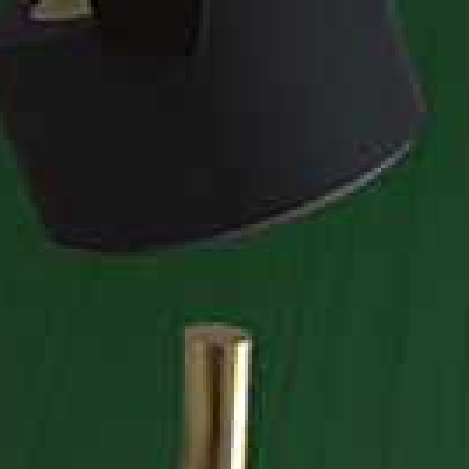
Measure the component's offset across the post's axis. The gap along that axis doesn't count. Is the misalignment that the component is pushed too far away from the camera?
Yes
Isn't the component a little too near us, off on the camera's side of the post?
No
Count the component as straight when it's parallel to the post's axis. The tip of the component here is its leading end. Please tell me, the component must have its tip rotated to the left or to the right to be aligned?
To the left.
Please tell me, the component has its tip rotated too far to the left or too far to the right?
Too far to the right.
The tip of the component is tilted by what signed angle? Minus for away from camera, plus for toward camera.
-9°
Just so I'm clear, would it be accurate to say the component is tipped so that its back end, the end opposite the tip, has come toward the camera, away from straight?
Yes
